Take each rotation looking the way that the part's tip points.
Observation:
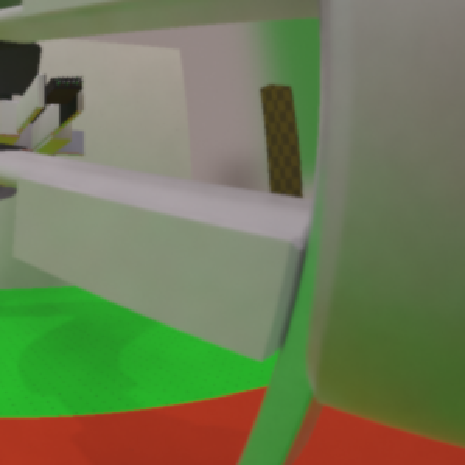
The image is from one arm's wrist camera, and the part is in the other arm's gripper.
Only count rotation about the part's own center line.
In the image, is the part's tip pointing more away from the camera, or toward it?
toward
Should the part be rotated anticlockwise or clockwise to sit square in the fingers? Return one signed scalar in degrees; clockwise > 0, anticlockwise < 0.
-7
